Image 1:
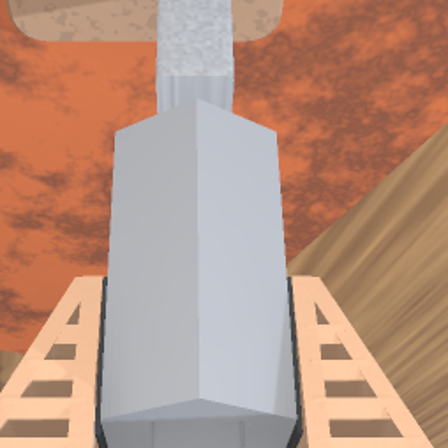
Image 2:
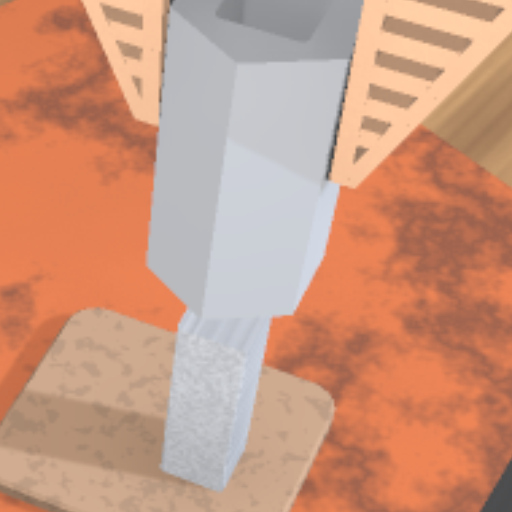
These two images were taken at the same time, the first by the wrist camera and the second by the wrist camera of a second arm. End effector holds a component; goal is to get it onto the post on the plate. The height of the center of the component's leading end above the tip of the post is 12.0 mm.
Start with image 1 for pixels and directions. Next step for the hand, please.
It's lined up and straight, so guide it straight on.
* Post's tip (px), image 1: (194, 104)
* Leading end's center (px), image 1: (195, 160)
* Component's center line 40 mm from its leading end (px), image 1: (197, 390)
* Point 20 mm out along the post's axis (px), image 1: (195, 201)
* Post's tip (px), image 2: (226, 314)
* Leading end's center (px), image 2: (234, 262)
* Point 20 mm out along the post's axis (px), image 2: (241, 224)
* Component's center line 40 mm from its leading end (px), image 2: (270, 46)
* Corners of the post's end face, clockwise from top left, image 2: (205, 277), (275, 301), (248, 353), (176, 327)
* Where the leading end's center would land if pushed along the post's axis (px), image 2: (226, 314)
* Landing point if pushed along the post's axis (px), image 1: (194, 104)
